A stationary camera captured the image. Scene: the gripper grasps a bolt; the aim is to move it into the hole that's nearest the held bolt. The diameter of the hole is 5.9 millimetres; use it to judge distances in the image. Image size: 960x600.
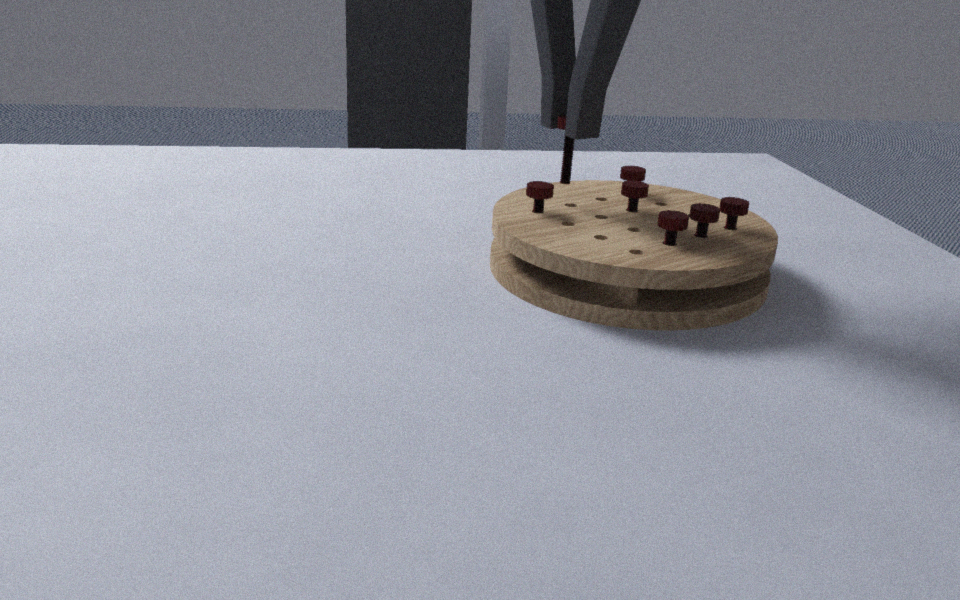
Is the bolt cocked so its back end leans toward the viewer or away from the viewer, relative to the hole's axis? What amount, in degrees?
Away, 3 degrees

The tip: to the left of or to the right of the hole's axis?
Left

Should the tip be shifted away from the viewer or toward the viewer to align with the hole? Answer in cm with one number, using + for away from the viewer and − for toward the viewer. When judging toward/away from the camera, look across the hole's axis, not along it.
+0.22

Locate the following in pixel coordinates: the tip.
(564, 183)

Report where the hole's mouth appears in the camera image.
(570, 205)

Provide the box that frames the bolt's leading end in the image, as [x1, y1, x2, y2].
[559, 182, 570, 184]

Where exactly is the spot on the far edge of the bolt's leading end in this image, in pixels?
(565, 182)

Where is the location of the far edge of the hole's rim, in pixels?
(570, 203)

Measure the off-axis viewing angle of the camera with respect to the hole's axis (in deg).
73 degrees

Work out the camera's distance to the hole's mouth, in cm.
38.8 cm

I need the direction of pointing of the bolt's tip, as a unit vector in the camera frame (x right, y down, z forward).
[-0.07, 0.94, 0.35]

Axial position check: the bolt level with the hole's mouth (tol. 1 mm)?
No

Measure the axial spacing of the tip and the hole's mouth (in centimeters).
1.06 cm

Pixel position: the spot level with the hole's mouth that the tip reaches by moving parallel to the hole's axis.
(562, 205)

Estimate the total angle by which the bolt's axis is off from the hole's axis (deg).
3 degrees
